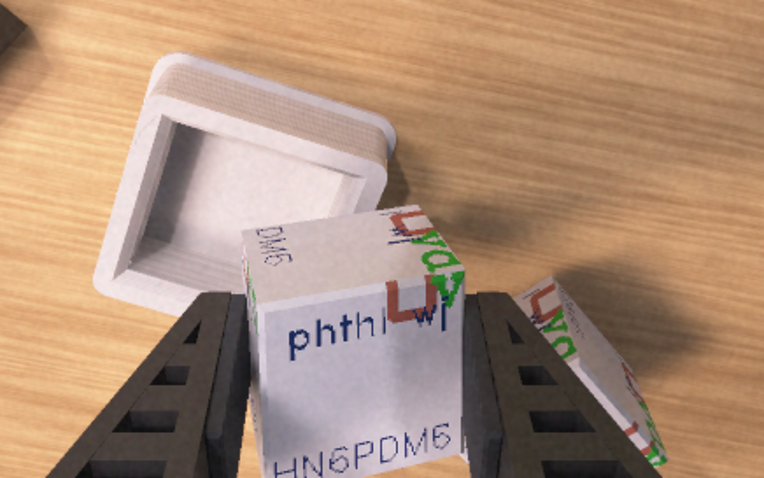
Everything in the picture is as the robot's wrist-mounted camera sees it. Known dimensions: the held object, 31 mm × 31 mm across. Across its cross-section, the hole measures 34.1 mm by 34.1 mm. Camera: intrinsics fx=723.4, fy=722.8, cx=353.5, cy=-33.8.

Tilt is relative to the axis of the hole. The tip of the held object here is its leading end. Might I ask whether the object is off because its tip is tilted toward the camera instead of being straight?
No
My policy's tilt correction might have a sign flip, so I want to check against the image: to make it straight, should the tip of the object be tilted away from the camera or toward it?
The tip should be tilted toward the camera.
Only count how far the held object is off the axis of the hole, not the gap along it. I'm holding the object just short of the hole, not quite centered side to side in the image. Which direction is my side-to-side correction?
Leftward.
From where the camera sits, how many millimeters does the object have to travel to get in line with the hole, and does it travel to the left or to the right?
19 mm, to the left
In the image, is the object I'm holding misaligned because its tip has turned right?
No
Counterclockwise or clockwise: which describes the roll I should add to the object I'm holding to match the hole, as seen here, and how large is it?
Clockwise, 19°.
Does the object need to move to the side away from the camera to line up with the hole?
No
